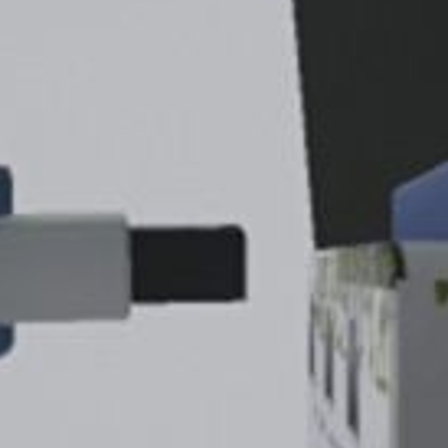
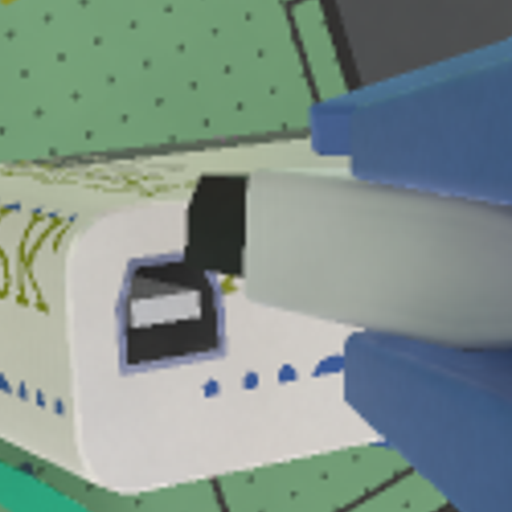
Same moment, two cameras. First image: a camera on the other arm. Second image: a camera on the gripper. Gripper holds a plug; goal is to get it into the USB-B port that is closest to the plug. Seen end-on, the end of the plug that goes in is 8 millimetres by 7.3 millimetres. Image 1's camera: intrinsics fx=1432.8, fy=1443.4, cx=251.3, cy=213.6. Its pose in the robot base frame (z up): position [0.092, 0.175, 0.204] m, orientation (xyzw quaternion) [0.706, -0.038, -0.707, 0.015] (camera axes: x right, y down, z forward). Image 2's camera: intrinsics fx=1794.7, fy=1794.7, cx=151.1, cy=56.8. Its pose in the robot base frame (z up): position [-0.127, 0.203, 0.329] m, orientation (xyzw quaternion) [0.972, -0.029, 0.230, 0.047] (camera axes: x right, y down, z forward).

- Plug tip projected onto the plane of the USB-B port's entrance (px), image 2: x=182, y=212
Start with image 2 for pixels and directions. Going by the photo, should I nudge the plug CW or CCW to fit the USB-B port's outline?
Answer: Nudge it 6° CCW.
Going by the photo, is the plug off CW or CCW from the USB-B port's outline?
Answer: It's off 6° CW.
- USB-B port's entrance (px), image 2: x=170, y=310
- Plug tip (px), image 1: x=243, y=261
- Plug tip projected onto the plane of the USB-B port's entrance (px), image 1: x=313, y=261
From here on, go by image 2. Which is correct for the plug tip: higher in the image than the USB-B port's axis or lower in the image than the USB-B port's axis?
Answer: Higher
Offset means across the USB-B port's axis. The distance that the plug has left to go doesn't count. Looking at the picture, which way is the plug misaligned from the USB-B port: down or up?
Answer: Up
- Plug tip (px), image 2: x=225, y=219
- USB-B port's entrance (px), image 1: x=312, y=338
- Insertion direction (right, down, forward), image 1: [1.00, 0.00, 0.02]
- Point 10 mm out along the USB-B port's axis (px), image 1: x=218, y=338
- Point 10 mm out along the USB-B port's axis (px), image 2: x=230, y=325
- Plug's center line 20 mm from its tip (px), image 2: x=388, y=244
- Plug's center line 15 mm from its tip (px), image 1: x=99, y=264
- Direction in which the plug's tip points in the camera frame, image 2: [-0.54, -0.02, 0.84]
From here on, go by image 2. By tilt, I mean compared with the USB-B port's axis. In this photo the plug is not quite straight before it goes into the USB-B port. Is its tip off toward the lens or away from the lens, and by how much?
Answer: Toward the lens, 5°
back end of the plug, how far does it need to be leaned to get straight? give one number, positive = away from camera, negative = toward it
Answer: -5°
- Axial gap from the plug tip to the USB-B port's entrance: 7.3 mm
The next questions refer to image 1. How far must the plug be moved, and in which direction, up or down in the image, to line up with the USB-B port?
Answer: 8.0 mm down
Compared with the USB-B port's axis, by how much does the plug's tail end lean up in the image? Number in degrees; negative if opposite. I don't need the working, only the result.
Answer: -2
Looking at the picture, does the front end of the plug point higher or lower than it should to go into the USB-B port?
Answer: higher
